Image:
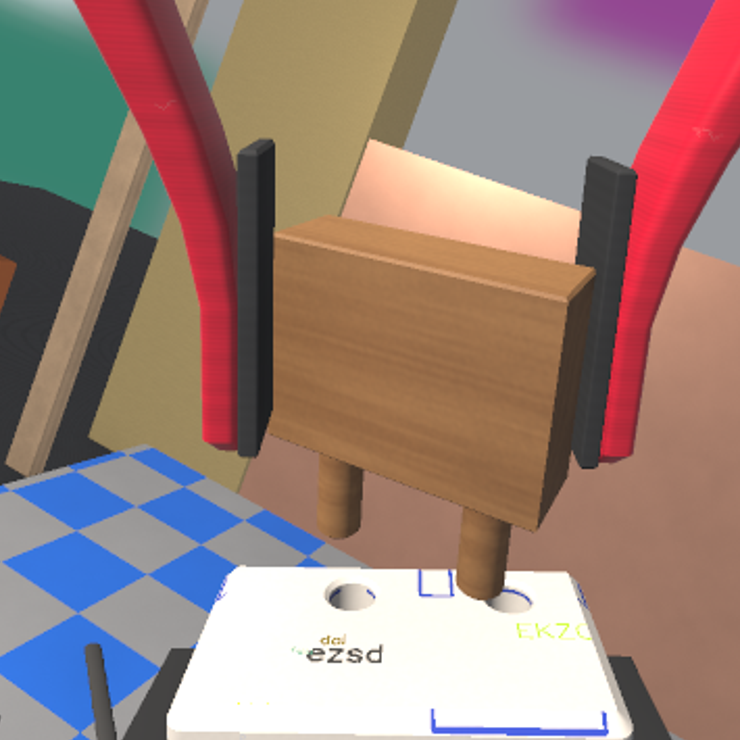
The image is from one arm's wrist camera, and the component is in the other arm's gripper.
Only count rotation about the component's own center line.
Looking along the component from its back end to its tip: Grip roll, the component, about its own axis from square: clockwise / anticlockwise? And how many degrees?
clockwise, 29°

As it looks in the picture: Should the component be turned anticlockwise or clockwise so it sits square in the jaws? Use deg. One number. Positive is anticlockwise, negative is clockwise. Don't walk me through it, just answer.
29

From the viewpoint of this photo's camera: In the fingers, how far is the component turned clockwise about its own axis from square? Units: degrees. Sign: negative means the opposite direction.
29
